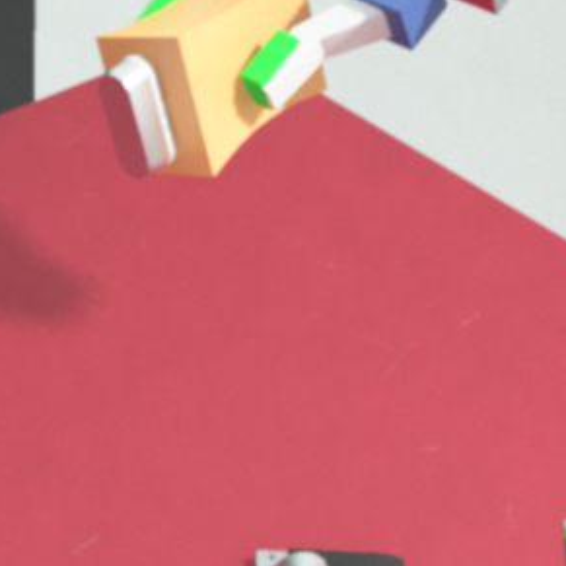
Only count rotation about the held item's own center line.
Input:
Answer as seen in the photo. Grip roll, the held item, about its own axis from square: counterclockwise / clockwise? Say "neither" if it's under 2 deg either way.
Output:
counterclockwise
